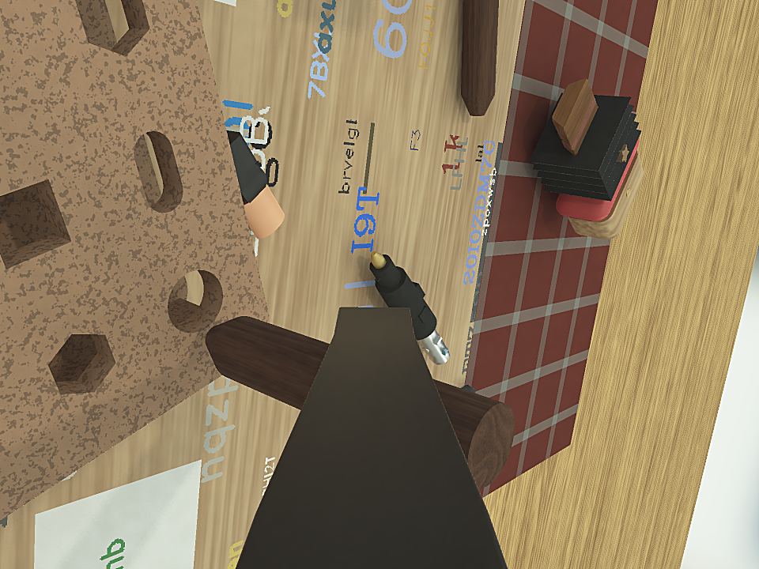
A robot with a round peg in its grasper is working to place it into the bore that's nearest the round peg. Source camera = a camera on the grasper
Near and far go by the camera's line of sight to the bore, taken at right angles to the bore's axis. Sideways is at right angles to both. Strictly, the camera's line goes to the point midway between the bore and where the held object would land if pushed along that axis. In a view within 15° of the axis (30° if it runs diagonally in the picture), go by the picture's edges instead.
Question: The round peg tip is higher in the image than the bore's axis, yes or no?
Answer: No
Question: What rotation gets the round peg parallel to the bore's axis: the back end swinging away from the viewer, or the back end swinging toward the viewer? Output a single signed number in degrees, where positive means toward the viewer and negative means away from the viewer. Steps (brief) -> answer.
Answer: If it were straight, the round peg would be seen about 41° from end-on
It's seen about 40° from end-on
Its back end leans 41 - 40 = 1° toward the viewer, so its tip points away from the viewer
Answer: -1
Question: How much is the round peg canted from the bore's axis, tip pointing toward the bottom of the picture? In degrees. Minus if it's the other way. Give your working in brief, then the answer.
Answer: Tip at (216, 338)
50 mm back along its center line: (373, 399)
If it were straight, that would be at (374, 408)
The difference has a component of 8.6 px toward the top of the picture
At about 5.24 px/mm, that's 8.6 / 5.24 = 1.6 mm
Its back end leans asin(1.6 / 50) = 2° that way, so its tip points toward the bottom of the picture
Answer: +2
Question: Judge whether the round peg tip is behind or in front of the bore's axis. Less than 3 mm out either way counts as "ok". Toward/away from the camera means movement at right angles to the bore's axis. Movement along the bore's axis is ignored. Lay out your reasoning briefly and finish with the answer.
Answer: Tip at (216, 338), bore at (196, 301)
Gap along the axis ≈ 4.1 mm
Pushed straight in, it lands at (205, 333)
Its miss has a component of 22.2 px away from the viewer
Scale that way ≈ 3.3 px/mm
Offset = 22.2 / 3.3 = 6.7 mm
Answer: Behind
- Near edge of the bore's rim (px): (171, 290)
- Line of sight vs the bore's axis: 39°
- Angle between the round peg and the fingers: 49°
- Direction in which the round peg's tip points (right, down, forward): [-0.76, -0.19, 0.63]
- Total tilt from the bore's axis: 2°
